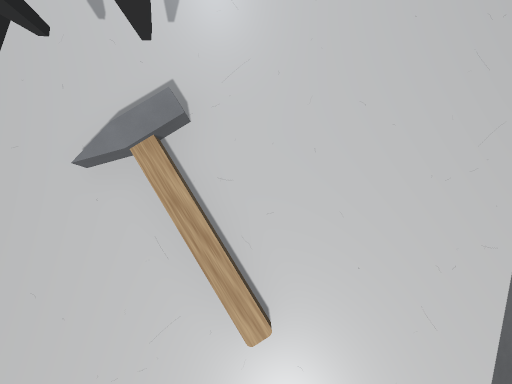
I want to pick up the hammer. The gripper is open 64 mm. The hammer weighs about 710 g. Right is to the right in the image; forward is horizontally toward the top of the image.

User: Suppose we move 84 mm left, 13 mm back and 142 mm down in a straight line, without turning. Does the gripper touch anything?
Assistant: Yes.
